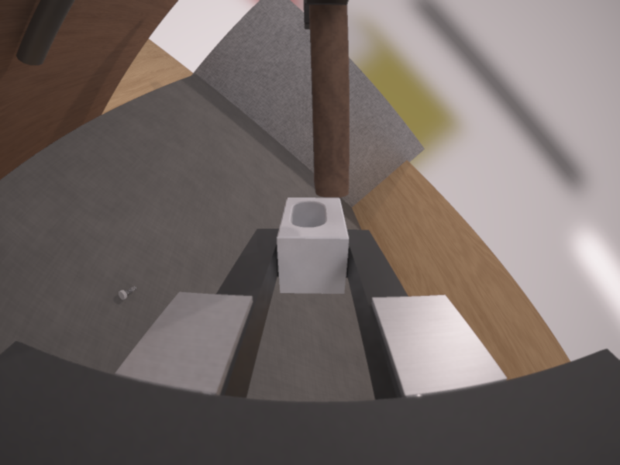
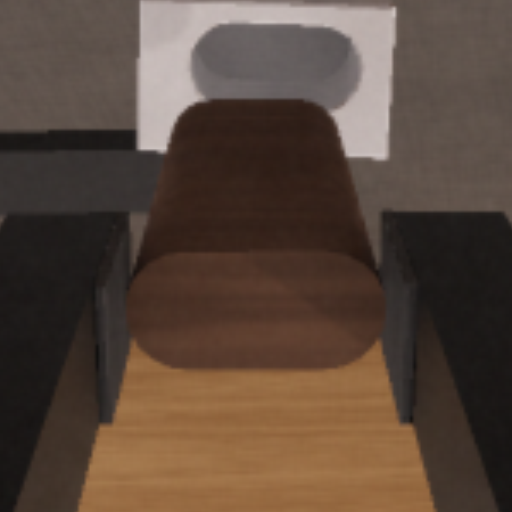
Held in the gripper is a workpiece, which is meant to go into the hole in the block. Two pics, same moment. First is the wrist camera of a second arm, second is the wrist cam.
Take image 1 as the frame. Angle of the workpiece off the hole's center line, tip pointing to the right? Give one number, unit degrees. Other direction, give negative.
+2.0
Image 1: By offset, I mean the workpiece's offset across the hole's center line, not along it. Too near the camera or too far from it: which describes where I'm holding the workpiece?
Too near the camera.
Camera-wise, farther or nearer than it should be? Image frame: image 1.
Nearer
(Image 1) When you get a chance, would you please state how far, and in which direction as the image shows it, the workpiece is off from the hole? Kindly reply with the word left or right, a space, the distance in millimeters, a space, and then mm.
right 10.6 mm
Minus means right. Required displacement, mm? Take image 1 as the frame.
10.6 mm
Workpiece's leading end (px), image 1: (330, 186)
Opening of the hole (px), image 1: (308, 212)
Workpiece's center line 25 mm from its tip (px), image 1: (330, 134)
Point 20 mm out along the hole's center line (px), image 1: (308, 174)
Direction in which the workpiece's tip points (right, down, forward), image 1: [0.03, 0.89, 0.45]
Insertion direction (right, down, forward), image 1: [-0.01, 0.89, 0.45]
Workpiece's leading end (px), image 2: (255, 139)
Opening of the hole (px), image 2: (274, 67)
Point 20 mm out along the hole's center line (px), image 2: (276, 90)
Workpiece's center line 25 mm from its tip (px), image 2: (255, 173)
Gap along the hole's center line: 14.9 mm
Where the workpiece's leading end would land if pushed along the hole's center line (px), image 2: (255, 119)
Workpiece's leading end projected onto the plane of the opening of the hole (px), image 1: (329, 215)
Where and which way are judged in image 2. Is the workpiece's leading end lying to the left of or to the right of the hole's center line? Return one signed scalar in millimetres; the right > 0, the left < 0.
-3.7
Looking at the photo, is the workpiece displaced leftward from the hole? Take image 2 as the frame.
Yes
